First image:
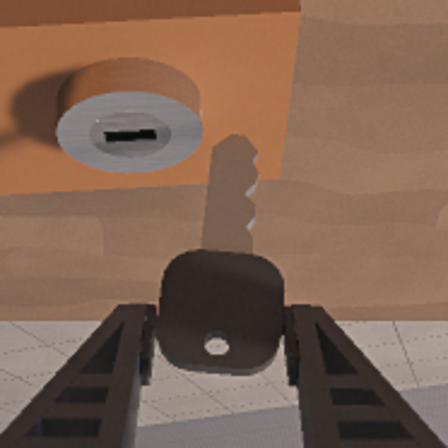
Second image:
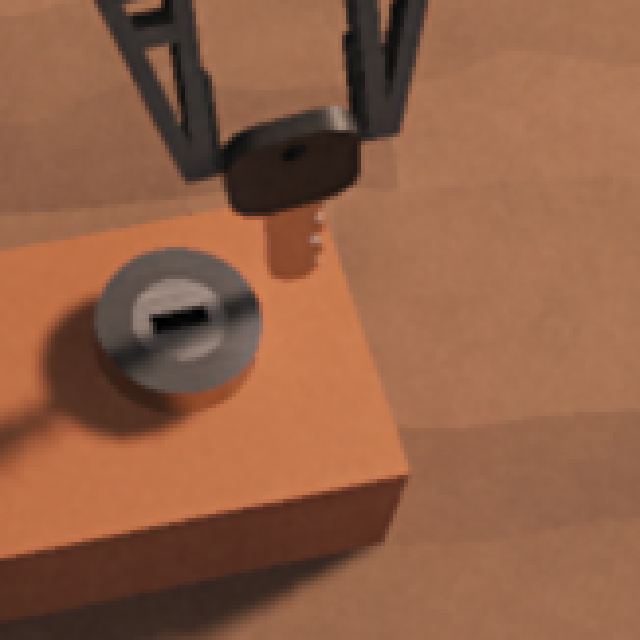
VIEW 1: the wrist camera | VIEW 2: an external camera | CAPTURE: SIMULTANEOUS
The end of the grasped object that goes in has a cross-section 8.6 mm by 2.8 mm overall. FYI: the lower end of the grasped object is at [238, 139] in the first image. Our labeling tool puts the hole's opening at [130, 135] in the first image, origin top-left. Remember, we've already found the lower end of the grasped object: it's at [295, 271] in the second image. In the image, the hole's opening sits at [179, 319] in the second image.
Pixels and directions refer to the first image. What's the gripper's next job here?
Swing the grasped object's rear end 9 deg right, pivoting on its tip. Move the grasped object 18.9 mm left and 2.5 mm away from the camera. Then guide it straight in.
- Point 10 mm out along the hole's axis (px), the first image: [131, 184]
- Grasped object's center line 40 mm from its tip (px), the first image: [216, 355]
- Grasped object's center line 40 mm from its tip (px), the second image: [290, 136]
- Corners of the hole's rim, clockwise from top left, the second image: [148, 315], [205, 304], [210, 323], [153, 334]
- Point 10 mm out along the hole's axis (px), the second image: [185, 286]
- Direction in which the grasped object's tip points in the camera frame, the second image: [0.15, 0.38, 0.92]
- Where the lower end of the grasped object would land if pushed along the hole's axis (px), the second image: [292, 283]
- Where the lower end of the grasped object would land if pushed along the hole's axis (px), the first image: [236, 122]

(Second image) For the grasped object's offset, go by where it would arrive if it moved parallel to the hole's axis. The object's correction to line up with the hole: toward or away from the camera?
Toward
